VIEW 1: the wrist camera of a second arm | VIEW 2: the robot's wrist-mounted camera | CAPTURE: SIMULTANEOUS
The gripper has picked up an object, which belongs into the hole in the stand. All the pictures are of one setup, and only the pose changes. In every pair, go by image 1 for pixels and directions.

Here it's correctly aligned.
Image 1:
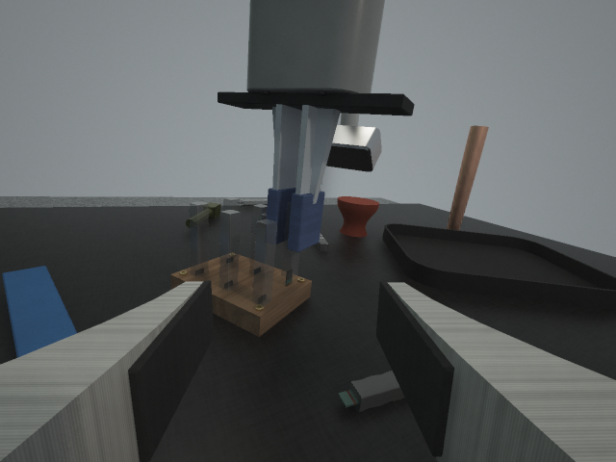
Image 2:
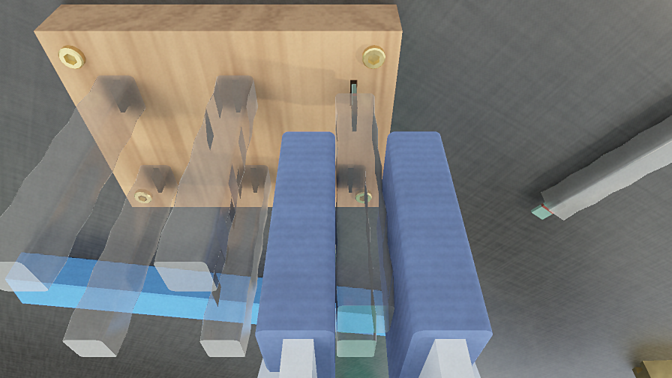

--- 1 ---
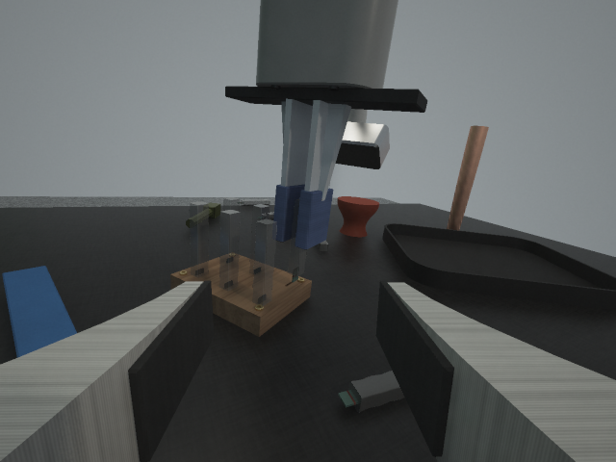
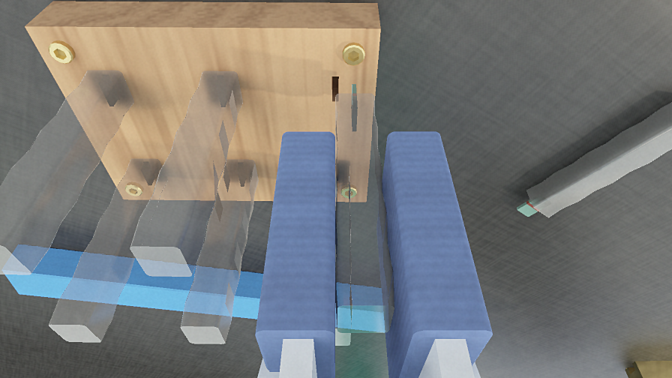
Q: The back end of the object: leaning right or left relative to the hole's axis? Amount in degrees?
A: Right, 0.7°

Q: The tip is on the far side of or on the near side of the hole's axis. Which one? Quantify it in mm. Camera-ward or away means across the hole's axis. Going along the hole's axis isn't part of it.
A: Near side, 1.5 mm
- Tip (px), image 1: (294, 280)

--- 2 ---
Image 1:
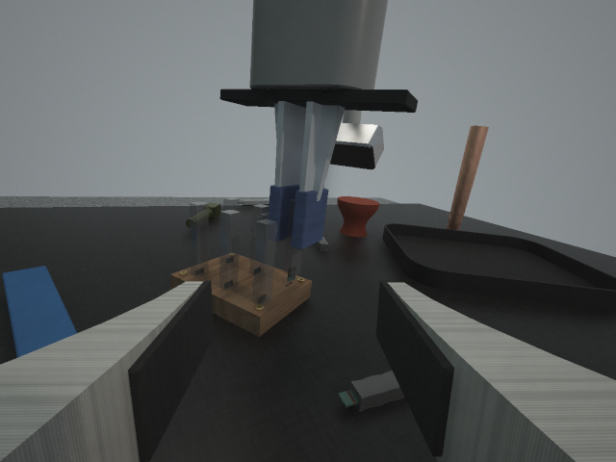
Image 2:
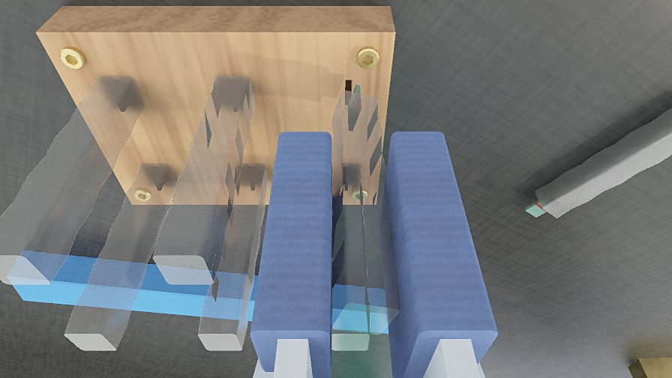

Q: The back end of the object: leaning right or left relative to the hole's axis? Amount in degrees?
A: 0.0°

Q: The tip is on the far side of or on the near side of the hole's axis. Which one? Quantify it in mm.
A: Far side, 0.4 mm
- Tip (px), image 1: (291, 280)

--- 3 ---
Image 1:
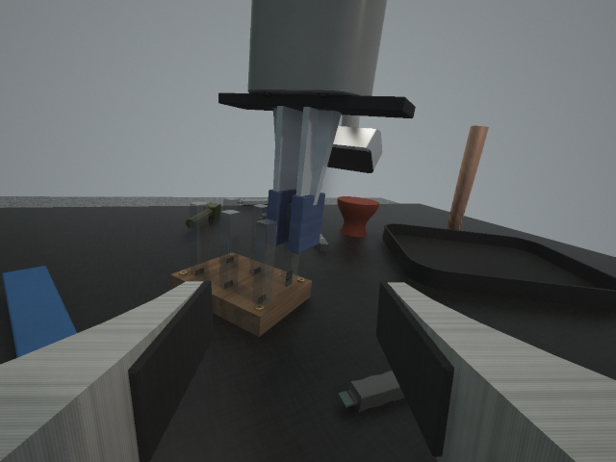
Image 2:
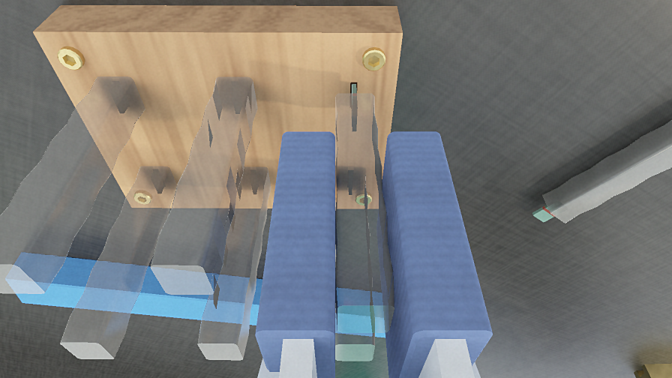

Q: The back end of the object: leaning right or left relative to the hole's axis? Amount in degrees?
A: Right, 0.3°

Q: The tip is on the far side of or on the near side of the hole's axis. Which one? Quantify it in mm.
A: 0.0 mm
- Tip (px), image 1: (288, 284)

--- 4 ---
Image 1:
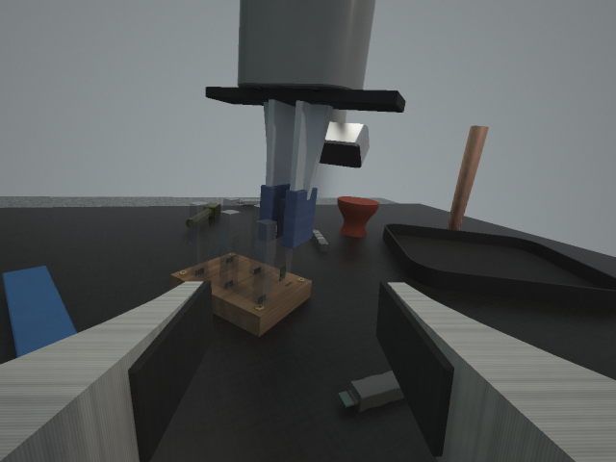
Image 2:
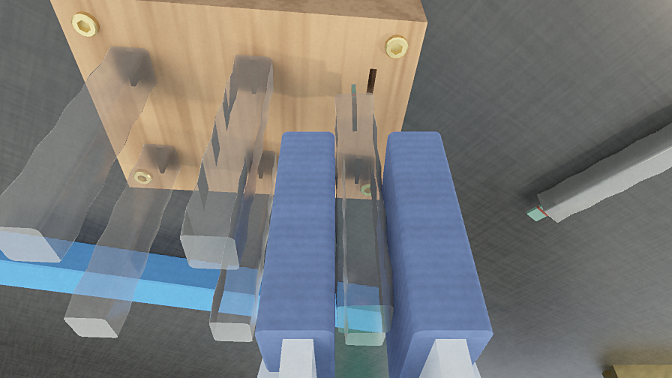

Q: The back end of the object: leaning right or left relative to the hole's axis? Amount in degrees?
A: 0.0°

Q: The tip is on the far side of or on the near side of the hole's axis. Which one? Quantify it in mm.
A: Far side, 0.3 mm
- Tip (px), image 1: (282, 279)
